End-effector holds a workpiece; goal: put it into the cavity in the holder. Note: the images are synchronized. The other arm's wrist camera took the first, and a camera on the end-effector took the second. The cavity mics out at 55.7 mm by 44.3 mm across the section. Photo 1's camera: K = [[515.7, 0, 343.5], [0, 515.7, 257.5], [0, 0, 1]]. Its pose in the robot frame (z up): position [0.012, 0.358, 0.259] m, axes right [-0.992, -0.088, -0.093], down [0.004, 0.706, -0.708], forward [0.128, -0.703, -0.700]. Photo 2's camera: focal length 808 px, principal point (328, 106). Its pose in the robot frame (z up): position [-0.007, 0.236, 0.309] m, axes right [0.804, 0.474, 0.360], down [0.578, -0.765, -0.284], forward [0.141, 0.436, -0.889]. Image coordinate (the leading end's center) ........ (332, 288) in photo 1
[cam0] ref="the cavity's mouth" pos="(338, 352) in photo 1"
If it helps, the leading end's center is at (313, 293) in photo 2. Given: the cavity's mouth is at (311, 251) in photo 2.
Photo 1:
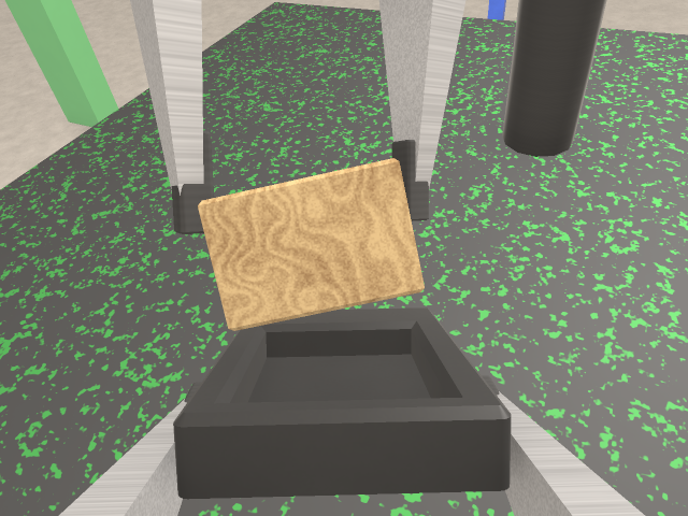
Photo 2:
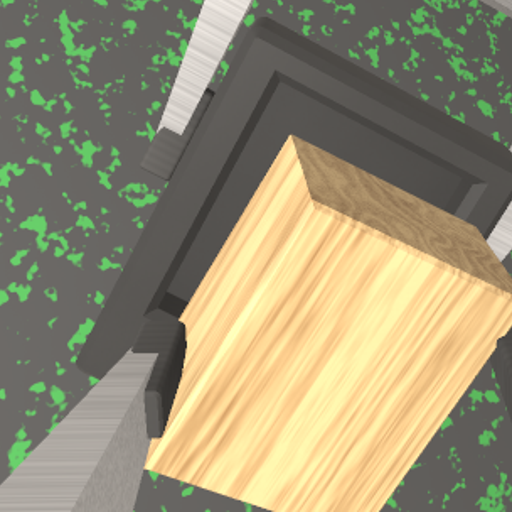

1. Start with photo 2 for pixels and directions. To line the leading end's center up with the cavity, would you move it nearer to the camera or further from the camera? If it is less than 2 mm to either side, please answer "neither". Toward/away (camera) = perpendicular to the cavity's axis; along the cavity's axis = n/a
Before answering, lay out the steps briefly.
Photo 2: leading end at (313, 293), cavity at (311, 251)
Photo 1: leading end at (332, 288), cavity at (338, 352)
Let g be the gap along the axis, d the offset away from photo 2's camera, and s the offset to the right in photo 2
s ≈ 0.7 mm
In photo 2 it looks 7.7 mm out along the axis: 0.41 g + 0.91 d = 7.7
In photo 1 it looks 15.6 mm out along the axis: 0.95 g + 0.28 d - 0.13 s = 15.6
Solving: g = 16.2 mm, d = 1.2 mm
Answer: neither

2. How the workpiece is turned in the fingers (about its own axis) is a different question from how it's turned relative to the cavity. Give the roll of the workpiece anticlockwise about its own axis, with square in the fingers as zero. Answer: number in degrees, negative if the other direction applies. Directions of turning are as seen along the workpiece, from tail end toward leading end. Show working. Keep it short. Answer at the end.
Across its leading end, its midline runs from (222, 253) to (398, 330)
Square in the fingers, that would run from (209, 304) to (413, 282)
So it's rolled about 32° clockwise
Answer: -32

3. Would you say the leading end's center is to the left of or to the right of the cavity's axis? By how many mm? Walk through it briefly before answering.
Leading end at (313, 293), cavity at (311, 251)
Gap along the axis ≈ 16.1 mm
Pushed straight in, it lands at (315, 256)
Its miss has a component of 3.4 px to the right
Scale that way ≈ 4.87 px/mm
Offset = 3.4 / 4.87 = 0.7 mm
Answer: Right, 0.7 mm

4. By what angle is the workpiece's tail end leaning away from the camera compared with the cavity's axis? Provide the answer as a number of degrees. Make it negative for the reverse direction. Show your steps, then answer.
Leading end at (313, 293)
20 mm back along its center line: (331, 360)
If it were straight, that would be at (311, 350)
The difference has a component of 10.4 px further from the camera
At about 5.54 px/mm, that's 10.4 / 5.54 = 1.9 mm
Its tail end leans asin(1.9 / 20) = 5° that way, so its leading end points nearer to the camera
Answer: +5

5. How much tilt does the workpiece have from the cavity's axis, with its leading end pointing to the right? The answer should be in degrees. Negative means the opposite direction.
-10

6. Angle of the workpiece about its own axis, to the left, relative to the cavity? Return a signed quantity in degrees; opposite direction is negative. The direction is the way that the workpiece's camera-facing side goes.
-2

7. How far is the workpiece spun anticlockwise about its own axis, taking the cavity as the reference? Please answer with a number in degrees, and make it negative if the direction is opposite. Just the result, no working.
-2

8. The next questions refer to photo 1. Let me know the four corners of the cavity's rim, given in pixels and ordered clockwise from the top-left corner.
(265, 325), (411, 322), (450, 393), (226, 399)

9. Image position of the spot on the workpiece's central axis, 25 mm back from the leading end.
(310, 189)

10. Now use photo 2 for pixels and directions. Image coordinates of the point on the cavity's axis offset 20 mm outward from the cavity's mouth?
(309, 297)

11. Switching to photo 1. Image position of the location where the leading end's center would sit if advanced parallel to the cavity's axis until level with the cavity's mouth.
(333, 351)
